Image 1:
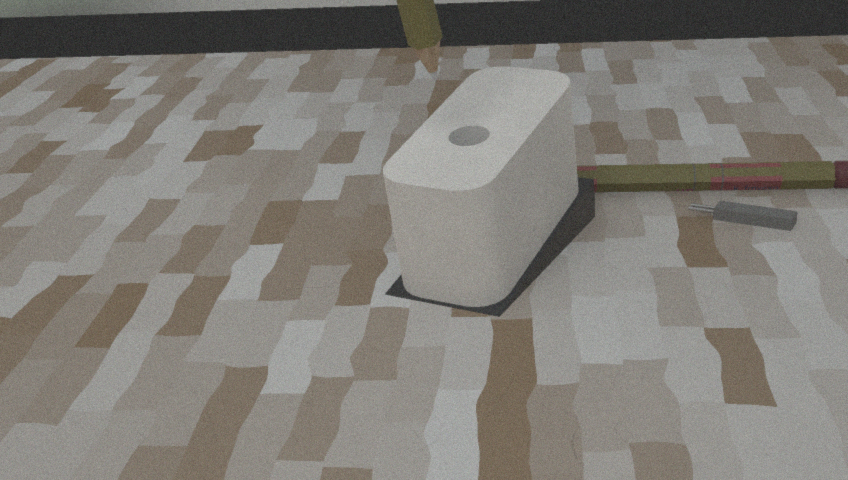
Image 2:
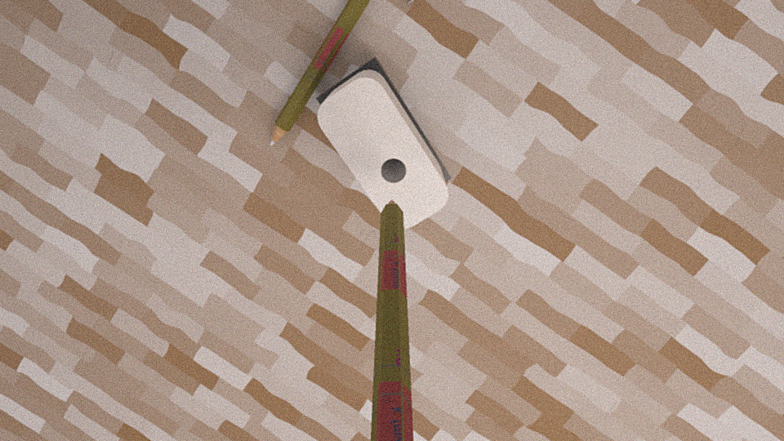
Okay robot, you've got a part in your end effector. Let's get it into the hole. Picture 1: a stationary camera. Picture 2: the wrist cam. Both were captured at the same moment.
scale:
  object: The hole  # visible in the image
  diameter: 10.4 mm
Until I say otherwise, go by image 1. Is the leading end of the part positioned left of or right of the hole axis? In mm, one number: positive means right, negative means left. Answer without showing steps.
-6.2
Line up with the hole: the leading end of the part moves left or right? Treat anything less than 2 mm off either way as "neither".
Right
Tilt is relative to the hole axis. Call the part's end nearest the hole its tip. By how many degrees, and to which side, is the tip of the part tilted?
5° to the right
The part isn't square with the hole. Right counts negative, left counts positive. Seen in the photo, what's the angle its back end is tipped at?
5°
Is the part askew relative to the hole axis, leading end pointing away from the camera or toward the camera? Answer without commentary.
Away
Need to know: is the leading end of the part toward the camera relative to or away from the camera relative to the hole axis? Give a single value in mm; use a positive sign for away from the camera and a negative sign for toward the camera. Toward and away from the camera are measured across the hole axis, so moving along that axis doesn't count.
-2.5
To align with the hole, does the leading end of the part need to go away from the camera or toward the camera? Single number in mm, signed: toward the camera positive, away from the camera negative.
-2.5
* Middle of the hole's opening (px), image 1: (469, 135)
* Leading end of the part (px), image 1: (435, 79)
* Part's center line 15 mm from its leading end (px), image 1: (420, 23)
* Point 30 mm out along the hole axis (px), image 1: (454, 22)
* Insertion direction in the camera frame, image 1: [0.14, 0.83, 0.55]
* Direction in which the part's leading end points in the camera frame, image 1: [0.23, 0.78, 0.58]
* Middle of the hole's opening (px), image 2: (393, 170)
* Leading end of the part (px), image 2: (392, 200)
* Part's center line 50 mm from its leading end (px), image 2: (392, 273)
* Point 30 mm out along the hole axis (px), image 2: (393, 194)
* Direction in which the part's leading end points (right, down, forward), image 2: [0.00, -0.46, 0.89]
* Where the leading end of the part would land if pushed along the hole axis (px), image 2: (392, 186)
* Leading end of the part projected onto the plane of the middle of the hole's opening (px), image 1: (444, 144)
